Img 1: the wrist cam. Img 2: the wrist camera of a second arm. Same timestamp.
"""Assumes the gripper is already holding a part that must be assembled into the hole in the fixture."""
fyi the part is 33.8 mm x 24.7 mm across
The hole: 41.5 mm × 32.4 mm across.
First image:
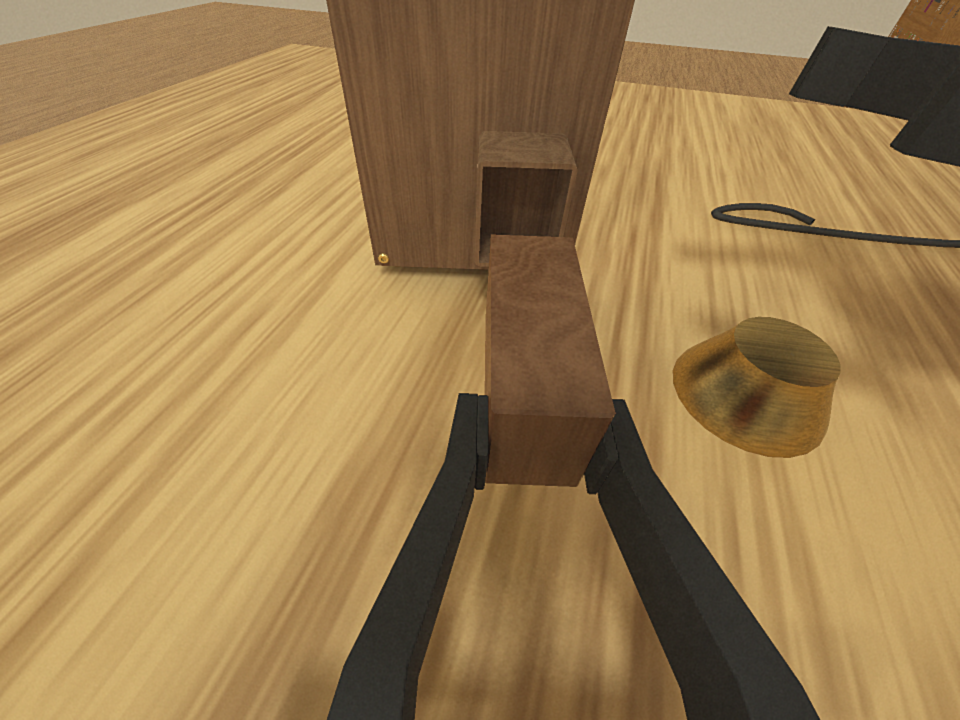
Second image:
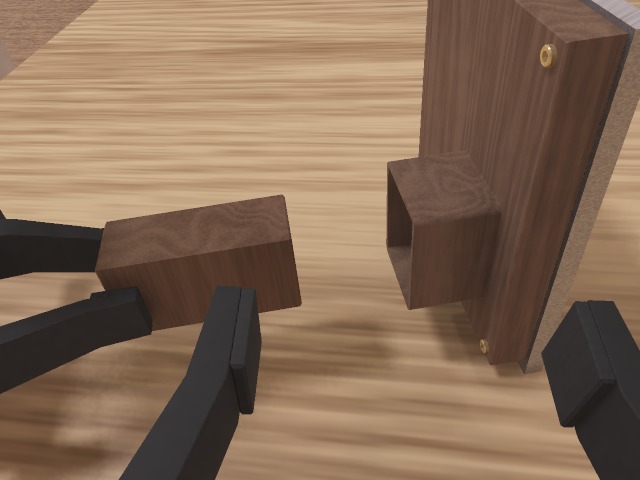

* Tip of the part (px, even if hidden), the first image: x=524, y=279
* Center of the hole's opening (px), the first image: x=521, y=220
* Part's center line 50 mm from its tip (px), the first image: x=536, y=402
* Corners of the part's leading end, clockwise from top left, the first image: x=493, y=235, x=569, y=238, x=551, y=316, x=487, y=314
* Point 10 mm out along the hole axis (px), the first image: x=522, y=234
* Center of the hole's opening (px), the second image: x=398, y=236
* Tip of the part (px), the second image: x=293, y=250
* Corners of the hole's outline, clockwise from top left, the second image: x=388, y=166, x=412, y=222, x=408, y=306, x=387, y=247
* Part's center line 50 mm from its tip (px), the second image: x=156, y=272
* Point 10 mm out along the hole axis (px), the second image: x=371, y=241
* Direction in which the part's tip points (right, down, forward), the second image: [0.99, -0.16, 0.05]
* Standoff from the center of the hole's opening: 0.0391 m
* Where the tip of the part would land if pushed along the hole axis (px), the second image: x=397, y=234
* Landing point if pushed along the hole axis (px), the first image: x=519, y=218

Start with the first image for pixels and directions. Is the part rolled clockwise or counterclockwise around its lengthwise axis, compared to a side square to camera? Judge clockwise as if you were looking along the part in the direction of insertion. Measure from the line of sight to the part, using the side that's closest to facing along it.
Clockwise

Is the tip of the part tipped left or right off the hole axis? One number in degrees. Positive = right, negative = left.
0

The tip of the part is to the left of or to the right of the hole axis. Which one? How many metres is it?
Left, 0.0006 m

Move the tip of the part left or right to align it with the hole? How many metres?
Right, 0.0006 m

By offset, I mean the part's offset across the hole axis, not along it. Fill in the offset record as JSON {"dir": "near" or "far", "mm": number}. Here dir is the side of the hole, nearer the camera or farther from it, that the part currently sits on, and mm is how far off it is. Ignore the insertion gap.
{"dir": "near", "mm": 0.8}
